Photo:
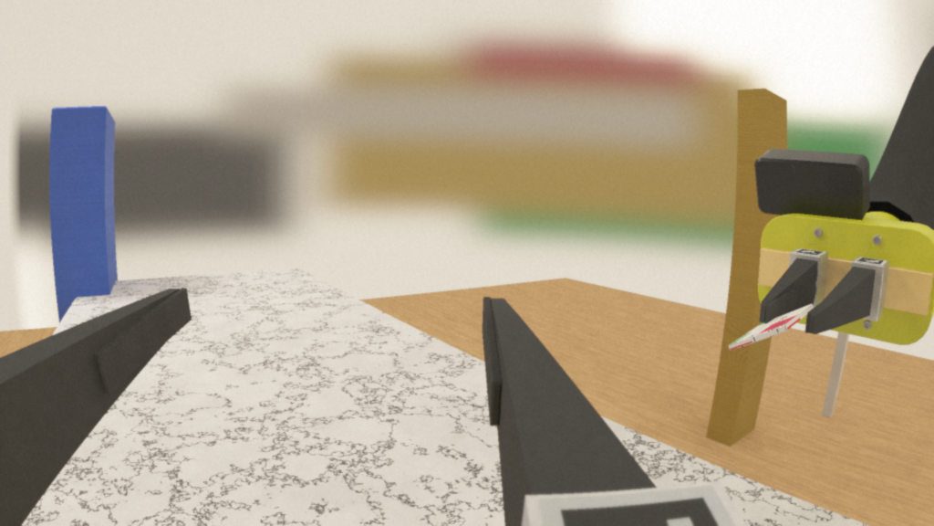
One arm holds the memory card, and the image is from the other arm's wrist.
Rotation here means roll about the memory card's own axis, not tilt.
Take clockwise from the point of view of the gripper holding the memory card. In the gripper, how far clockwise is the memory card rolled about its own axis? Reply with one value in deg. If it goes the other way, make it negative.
+30
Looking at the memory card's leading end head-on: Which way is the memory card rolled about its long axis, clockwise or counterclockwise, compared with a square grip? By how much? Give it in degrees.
30 deg counterclockwise
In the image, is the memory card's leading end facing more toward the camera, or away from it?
toward
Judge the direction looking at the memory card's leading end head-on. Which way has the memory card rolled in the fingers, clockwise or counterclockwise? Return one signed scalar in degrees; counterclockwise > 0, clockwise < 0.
+30
